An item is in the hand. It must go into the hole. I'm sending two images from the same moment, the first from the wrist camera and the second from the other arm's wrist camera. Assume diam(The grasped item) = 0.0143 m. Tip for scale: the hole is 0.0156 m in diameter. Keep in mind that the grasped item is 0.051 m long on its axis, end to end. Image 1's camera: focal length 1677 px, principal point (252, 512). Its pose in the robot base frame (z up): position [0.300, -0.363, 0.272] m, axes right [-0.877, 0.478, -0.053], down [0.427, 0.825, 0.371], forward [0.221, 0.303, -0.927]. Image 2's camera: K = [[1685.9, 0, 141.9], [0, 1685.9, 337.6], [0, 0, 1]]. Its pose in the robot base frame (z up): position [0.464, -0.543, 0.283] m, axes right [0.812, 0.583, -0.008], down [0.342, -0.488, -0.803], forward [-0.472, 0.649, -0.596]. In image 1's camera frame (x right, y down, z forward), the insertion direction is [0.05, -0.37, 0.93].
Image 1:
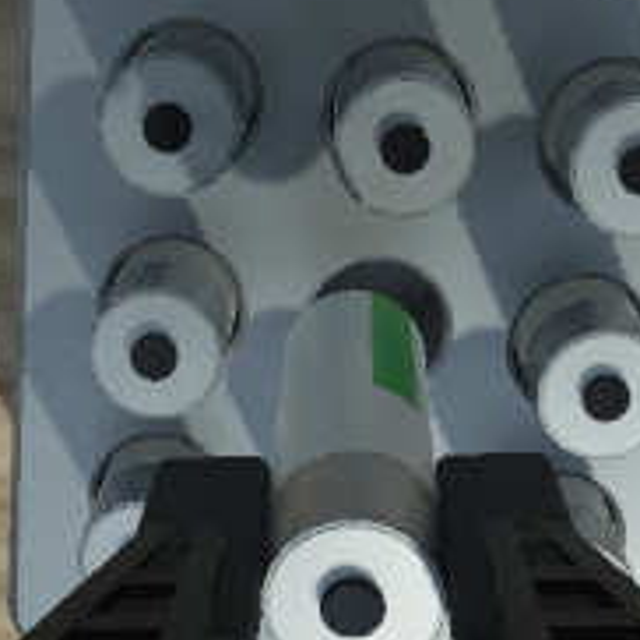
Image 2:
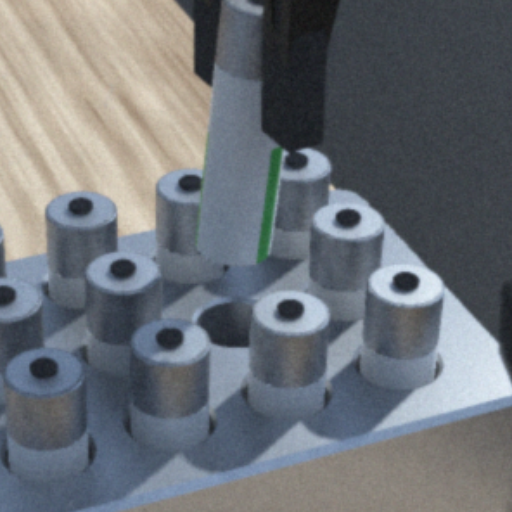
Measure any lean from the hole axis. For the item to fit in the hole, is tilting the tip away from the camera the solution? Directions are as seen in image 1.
Yes

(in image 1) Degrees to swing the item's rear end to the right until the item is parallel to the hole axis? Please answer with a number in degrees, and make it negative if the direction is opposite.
+0.5

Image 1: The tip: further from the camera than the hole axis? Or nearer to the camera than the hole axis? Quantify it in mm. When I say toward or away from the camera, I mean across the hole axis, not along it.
Nearer, 3 mm

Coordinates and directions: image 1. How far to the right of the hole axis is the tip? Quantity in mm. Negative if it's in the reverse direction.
-3

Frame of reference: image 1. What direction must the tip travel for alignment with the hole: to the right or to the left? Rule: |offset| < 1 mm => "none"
Right
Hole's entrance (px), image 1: (376, 328)
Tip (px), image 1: (354, 355)
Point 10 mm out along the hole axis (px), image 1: (378, 353)
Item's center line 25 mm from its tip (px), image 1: (353, 461)
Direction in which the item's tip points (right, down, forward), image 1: [0.06, -0.46, 0.89]
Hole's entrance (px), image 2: (235, 321)
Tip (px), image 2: (232, 247)
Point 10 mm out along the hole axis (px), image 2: (236, 280)
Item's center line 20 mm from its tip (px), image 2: (244, 153)
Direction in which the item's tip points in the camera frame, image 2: [-0.08, 0.82, 0.56]
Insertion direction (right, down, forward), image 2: [0.01, 0.80, 0.60]
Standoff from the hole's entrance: 20 mm
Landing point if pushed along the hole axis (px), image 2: (230, 332)
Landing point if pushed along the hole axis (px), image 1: (353, 305)

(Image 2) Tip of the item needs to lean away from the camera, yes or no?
Yes
